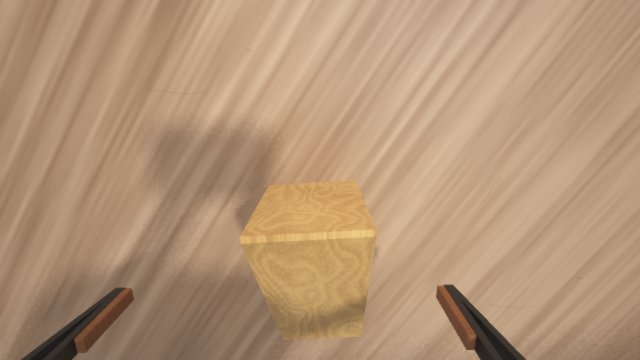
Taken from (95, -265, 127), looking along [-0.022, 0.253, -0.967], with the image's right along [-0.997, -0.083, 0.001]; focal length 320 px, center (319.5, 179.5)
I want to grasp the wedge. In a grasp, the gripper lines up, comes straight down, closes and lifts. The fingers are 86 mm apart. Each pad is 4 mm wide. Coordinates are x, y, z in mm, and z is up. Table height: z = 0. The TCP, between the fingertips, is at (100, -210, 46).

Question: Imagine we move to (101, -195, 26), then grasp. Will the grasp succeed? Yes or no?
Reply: Yes
